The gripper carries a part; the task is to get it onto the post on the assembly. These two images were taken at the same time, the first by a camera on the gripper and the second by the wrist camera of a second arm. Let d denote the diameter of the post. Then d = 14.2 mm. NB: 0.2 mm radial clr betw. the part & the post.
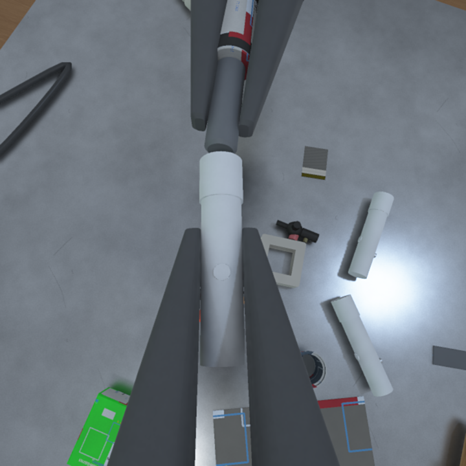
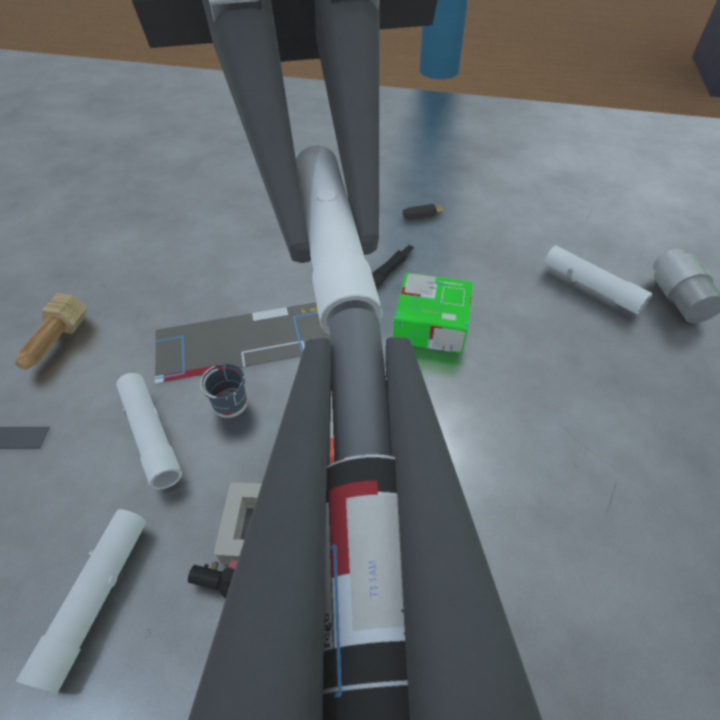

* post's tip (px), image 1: [220, 151]
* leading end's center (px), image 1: [220, 161]
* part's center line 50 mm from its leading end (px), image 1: [221, 277]
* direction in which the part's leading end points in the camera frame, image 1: [-0.02, -0.96, 0.27]
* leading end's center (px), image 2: [351, 318]
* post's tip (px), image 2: [354, 321]
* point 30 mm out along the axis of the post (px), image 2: [348, 248]
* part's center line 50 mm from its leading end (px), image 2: [327, 215]
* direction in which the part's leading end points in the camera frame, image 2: [0.18, 0.77, -0.61]
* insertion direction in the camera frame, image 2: [0.07, 0.81, -0.58]
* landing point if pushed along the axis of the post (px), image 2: [352, 327]
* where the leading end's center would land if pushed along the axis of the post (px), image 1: [221, 154]

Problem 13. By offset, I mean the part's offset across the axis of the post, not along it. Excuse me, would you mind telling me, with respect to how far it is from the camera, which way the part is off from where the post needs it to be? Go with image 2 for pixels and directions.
Too far from the camera

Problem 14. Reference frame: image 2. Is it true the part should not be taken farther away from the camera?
Yes

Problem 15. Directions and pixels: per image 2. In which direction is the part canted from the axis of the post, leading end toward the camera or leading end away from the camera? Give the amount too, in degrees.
toward, 2°

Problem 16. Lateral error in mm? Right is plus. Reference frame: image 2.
-1 mm

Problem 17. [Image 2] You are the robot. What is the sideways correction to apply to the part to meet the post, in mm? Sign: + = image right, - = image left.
+1 mm

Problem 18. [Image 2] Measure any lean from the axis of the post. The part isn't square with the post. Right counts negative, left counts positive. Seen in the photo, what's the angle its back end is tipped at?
7°

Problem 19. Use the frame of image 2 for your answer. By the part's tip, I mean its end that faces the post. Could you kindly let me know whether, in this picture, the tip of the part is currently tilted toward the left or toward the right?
The tip is tilted toward the right.

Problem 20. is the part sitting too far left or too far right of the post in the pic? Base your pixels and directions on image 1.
too far right

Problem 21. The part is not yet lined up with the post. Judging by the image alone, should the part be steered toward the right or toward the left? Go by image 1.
Toward the left
